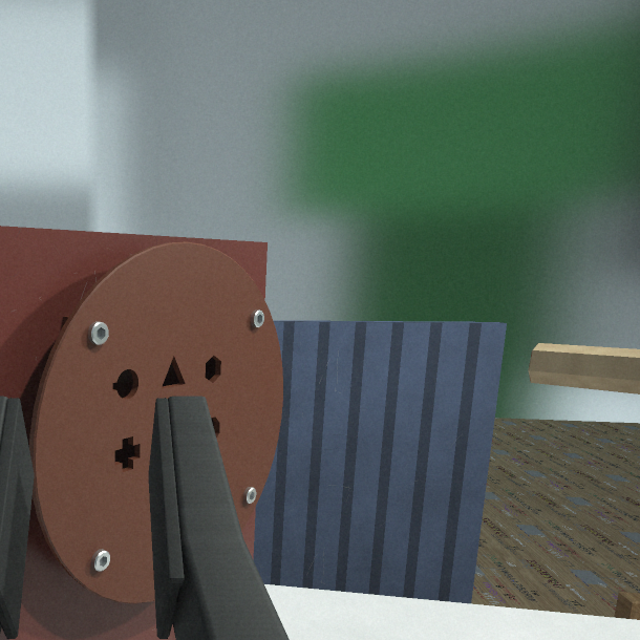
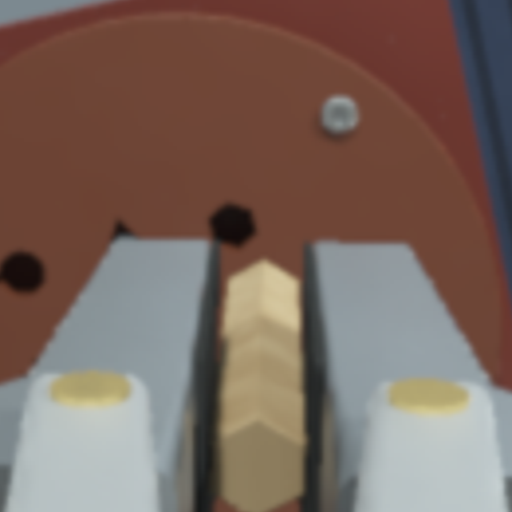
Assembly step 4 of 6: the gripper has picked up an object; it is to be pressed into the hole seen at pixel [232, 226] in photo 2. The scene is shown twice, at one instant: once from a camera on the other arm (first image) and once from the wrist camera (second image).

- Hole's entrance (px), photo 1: (213, 369)
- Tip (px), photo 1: (533, 362)
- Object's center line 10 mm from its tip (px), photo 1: (598, 368)
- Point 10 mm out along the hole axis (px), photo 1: (241, 373)
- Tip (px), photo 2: (263, 298)
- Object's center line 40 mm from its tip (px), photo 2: (257, 443)
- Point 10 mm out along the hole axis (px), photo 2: (230, 242)
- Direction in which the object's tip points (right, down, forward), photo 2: [0.03, -0.19, 0.98]
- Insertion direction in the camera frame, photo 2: [0.02, -0.19, 0.98]
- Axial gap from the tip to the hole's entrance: 75 mm
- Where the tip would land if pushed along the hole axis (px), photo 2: (265, 160)
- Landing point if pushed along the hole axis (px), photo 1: (229, 336)

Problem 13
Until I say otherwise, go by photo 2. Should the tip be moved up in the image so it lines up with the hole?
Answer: No

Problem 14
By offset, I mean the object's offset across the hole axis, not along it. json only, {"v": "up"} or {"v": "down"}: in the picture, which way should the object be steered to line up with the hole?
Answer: {"v": "down"}

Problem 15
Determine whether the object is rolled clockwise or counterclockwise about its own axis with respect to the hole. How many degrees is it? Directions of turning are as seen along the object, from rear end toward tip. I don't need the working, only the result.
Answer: Clockwise, 14°

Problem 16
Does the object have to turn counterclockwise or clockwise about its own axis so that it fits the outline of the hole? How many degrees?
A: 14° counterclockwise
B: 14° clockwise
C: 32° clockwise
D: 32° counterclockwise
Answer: A

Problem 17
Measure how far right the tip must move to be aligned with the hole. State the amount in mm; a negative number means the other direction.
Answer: -5
